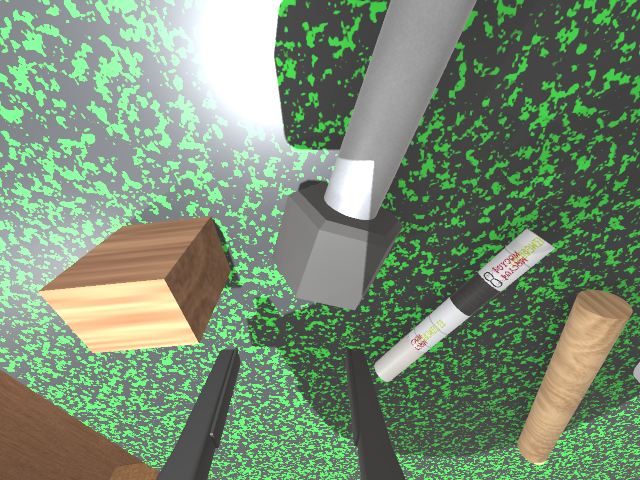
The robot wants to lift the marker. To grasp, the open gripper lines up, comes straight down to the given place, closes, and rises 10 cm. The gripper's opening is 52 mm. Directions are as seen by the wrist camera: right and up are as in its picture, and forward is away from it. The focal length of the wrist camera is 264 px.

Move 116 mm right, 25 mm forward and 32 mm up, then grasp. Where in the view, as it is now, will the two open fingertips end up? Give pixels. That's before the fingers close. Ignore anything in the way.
(452, 281) and (540, 282)

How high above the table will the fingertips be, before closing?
12 mm

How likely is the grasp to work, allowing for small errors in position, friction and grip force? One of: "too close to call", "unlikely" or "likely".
unlikely

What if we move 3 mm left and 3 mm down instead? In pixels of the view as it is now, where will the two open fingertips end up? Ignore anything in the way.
(234, 362) and (340, 361)

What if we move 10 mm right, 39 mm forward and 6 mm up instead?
(273, 318) and (355, 318)

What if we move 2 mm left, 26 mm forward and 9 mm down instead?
(250, 351) and (339, 350)

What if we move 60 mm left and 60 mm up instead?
(116, 231) and (224, 231)

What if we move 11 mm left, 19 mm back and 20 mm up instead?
(198, 327) and (324, 326)

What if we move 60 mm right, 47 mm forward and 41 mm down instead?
(350, 386) and (428, 385)

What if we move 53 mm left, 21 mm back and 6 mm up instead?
(94, 362) and (223, 361)
